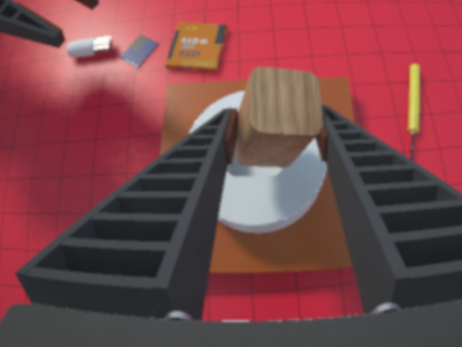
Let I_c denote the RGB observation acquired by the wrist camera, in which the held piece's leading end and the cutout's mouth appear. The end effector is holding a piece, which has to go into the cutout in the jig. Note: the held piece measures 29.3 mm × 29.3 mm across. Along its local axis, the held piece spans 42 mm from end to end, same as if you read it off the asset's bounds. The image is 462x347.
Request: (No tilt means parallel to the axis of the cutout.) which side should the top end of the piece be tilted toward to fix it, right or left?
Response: left

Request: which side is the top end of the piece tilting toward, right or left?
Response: right

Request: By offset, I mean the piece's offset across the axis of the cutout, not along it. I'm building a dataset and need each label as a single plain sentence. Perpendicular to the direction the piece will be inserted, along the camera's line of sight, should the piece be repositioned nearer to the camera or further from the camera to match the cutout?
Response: It should be repositioned further from the camera.

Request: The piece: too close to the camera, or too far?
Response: Too close

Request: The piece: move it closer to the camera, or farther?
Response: Farther

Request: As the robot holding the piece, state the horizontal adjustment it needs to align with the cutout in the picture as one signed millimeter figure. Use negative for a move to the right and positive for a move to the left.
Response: +6.1 mm
